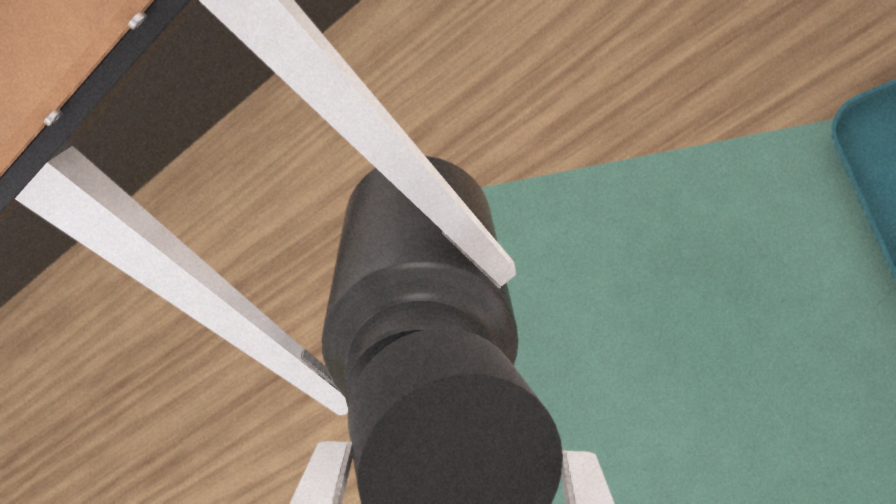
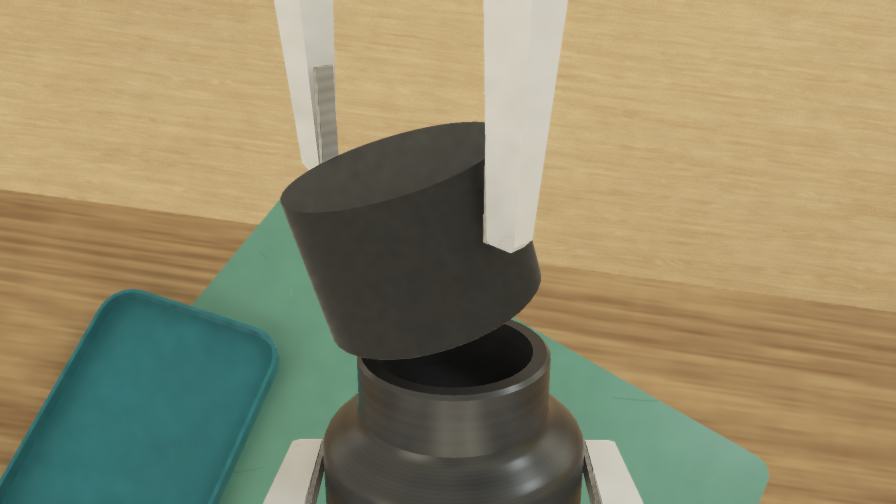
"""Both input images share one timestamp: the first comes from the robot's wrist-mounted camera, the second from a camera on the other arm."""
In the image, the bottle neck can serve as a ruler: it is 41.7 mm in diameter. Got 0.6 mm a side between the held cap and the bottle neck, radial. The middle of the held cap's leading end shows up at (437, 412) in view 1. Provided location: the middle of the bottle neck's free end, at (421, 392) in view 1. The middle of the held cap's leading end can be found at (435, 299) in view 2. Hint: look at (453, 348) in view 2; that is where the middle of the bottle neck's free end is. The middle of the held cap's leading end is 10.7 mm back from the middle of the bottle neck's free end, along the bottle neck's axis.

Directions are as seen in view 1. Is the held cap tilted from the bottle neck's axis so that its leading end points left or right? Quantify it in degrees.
9° left
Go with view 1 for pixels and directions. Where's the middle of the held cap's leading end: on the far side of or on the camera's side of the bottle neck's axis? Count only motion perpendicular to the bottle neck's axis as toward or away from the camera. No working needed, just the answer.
Camera's side
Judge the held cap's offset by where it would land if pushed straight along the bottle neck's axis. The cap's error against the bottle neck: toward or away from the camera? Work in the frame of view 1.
Toward
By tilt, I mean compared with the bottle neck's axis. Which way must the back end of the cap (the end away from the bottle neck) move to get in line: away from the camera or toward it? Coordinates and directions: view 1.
Away from the camera
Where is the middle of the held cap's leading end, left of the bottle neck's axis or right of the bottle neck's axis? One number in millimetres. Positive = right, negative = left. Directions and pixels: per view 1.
4
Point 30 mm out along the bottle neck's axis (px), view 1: (422, 469)
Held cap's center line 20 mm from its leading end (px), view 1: (452, 448)
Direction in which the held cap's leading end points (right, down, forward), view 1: [-0.20, -0.23, 0.95]
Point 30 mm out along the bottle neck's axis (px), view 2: (454, 214)
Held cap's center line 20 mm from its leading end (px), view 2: (408, 214)
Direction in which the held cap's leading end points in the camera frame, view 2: [0.27, 0.88, 0.38]
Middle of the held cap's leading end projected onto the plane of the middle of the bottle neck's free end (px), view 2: (435, 344)
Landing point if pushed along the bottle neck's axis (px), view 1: (436, 387)
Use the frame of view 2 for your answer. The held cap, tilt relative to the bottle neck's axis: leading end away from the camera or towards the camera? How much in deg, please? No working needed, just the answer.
3° away
